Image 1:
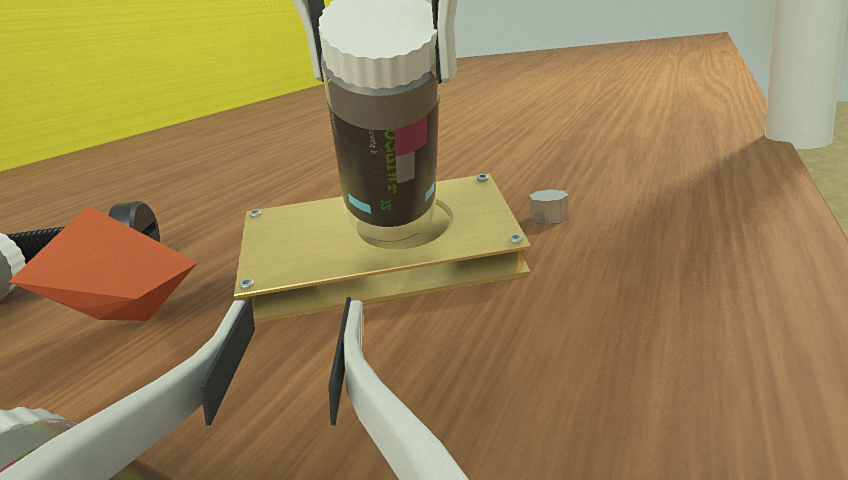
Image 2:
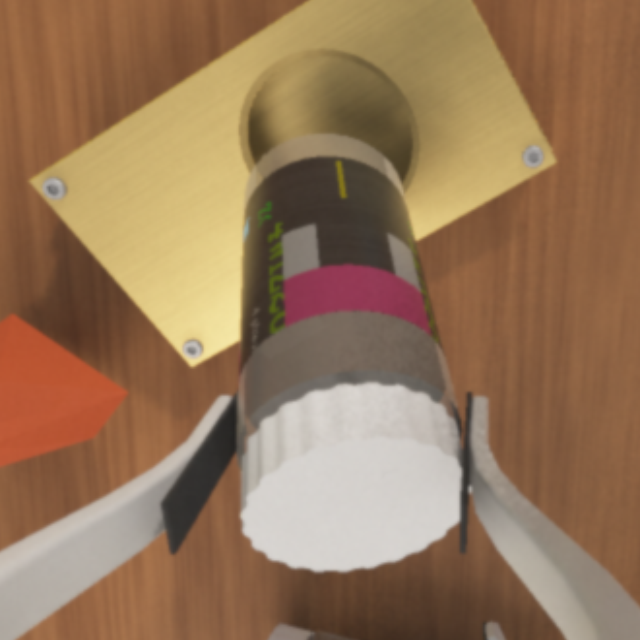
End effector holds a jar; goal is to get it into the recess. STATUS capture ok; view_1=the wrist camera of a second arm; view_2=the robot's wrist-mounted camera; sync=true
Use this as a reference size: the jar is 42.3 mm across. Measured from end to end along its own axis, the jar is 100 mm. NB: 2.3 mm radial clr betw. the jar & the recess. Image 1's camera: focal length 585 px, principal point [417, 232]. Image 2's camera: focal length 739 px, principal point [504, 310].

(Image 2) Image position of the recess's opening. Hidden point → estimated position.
[330, 142]
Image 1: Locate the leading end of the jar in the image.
[390, 207]
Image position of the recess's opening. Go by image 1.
[402, 220]
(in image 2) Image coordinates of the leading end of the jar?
[325, 199]
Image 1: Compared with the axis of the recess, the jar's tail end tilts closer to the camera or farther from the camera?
closer
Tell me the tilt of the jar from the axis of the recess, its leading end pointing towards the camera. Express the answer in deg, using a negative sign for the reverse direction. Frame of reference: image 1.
-20
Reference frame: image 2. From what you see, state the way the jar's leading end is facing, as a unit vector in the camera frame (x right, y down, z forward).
[-0.24, -0.66, 0.72]
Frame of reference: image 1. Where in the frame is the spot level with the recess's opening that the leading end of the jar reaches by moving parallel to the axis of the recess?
[393, 233]
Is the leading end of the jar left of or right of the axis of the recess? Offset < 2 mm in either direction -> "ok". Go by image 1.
left
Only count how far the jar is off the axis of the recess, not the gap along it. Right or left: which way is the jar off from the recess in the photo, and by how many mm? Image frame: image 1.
Left, 5.3 mm
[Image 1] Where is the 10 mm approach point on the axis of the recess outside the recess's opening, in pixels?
[400, 203]
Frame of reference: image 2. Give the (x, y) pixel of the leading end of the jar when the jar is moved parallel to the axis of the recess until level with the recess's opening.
[334, 184]
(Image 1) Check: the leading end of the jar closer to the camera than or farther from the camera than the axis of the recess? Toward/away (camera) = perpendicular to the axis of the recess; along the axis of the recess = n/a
closer
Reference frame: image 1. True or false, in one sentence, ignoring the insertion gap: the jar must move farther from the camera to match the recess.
True, it must move farther from the camera.
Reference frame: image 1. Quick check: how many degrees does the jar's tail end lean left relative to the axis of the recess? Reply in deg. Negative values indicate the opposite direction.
-3
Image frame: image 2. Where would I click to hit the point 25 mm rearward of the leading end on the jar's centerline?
[331, 254]
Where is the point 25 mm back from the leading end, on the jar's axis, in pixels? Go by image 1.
[388, 172]
